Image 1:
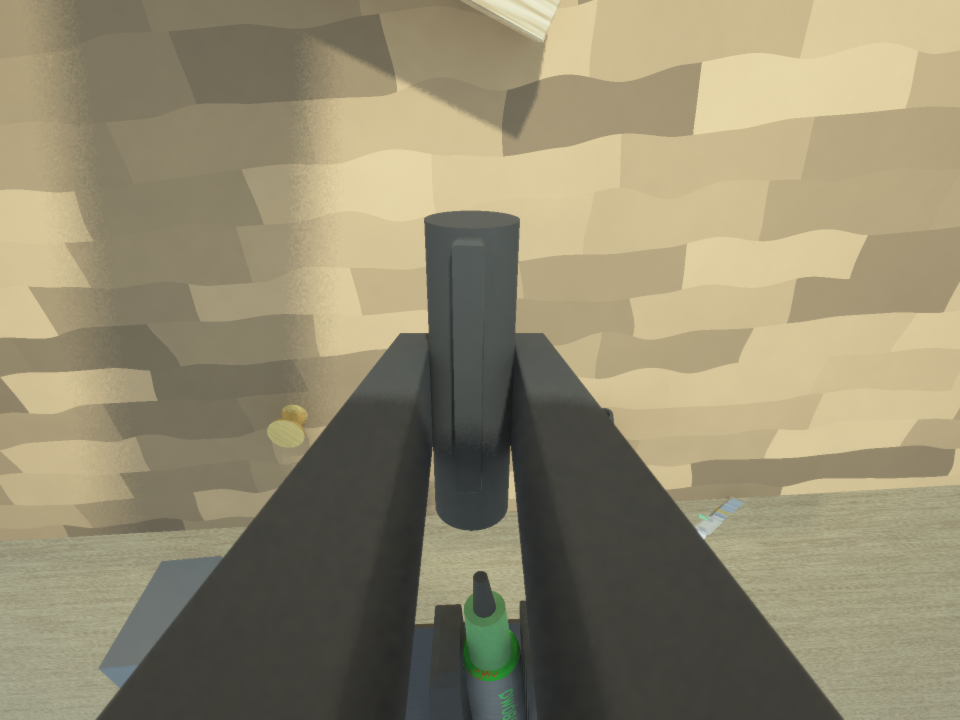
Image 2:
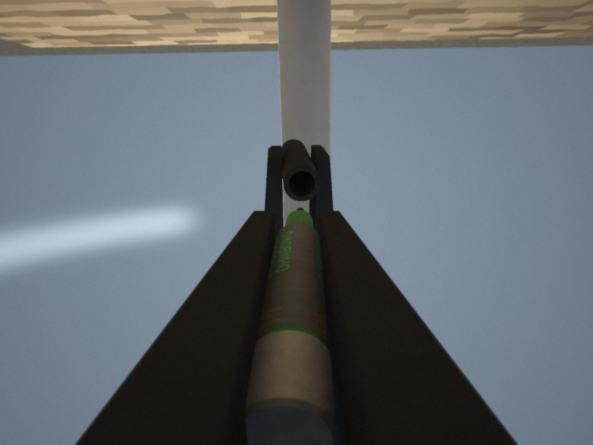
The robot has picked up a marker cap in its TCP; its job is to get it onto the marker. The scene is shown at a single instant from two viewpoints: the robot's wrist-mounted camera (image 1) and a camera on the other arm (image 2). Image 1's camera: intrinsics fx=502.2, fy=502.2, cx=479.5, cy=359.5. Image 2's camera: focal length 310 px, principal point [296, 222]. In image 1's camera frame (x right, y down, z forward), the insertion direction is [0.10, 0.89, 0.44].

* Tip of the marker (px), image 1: [480, 576]
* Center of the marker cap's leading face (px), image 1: [471, 505]
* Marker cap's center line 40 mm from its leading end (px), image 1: [472, 272]
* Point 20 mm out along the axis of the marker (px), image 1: [467, 483]
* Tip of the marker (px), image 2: [300, 211]
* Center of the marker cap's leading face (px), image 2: [302, 184]
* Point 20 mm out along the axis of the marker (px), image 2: [301, 189]
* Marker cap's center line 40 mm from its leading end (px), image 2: [294, 156]
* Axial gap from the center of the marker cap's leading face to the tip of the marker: 11.4 mm
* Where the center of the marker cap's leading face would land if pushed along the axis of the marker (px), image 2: [301, 196]
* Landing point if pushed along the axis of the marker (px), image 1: [478, 554]
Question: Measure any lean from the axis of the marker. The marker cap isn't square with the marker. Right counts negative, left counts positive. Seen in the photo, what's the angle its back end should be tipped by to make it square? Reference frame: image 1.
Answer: 6°
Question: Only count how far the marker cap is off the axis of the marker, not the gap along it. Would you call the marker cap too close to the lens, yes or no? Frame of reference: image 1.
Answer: No
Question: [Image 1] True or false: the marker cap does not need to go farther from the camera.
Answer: True
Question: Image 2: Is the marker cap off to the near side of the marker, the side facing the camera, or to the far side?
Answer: near
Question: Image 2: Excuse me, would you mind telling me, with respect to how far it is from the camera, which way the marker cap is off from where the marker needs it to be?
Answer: Too near the camera
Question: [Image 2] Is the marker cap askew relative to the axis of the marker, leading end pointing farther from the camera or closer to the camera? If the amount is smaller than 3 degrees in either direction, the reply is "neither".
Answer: neither
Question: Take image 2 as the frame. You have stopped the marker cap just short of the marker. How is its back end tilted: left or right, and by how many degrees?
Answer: Left, 6°
